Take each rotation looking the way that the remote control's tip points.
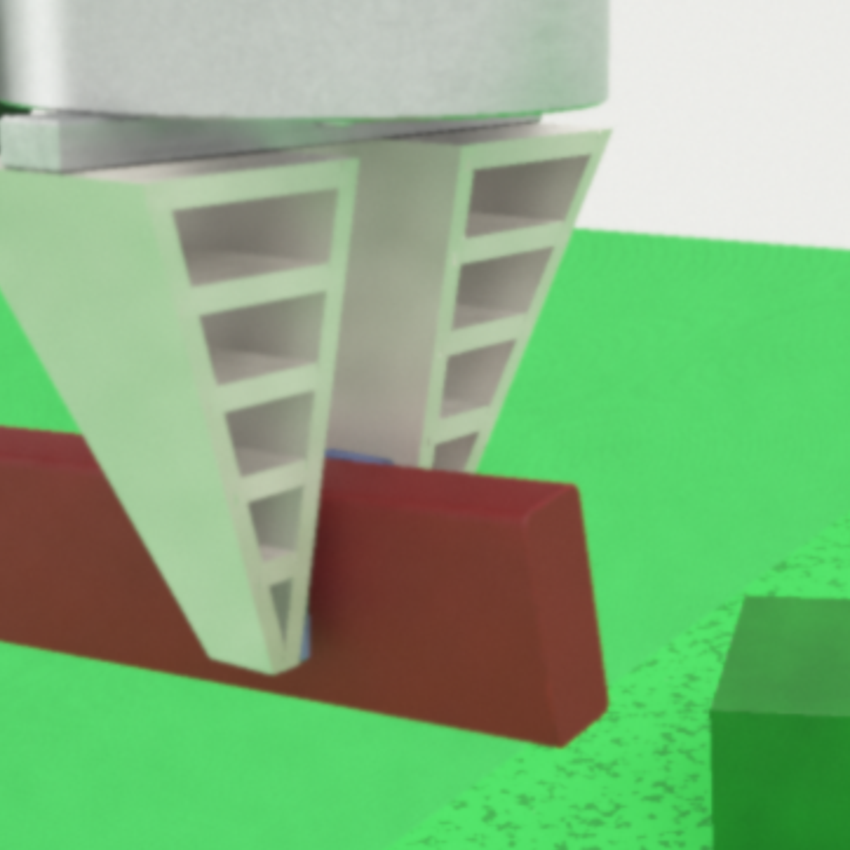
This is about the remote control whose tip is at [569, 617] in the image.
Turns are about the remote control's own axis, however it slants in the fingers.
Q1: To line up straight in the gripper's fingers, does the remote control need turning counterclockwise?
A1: yes
